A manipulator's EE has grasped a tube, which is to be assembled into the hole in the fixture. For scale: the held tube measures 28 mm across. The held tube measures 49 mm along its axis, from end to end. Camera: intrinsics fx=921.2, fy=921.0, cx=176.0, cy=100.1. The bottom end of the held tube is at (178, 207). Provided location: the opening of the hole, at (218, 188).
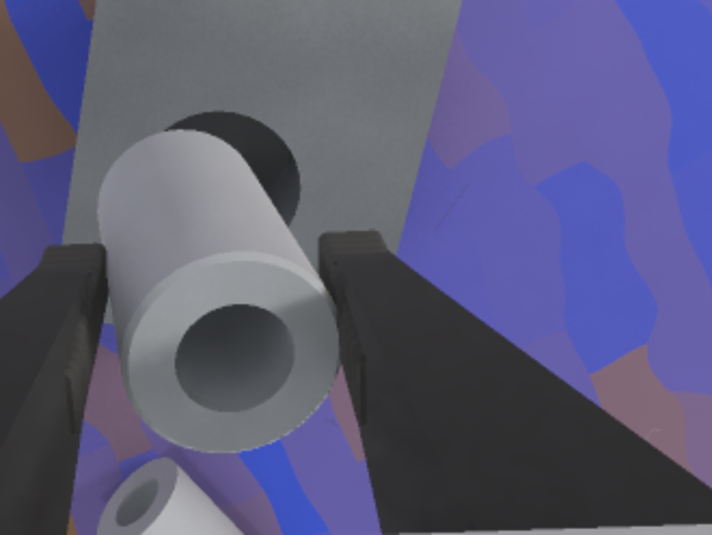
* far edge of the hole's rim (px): (215, 262)
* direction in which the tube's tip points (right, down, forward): [-0.14, -0.27, 0.95]
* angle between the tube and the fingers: 9.7°
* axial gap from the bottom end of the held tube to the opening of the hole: 24 mm
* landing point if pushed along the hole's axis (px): (183, 158)
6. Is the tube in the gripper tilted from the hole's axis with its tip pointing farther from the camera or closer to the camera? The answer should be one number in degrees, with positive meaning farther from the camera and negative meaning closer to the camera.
1.1
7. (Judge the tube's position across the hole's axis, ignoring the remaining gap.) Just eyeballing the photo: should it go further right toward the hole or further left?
It should go further right.
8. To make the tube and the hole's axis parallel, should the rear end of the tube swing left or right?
left
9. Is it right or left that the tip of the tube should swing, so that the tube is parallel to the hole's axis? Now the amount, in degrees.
10.4° right
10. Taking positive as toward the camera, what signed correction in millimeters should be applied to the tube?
-6 mm
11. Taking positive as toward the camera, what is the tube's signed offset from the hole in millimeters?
+6 mm
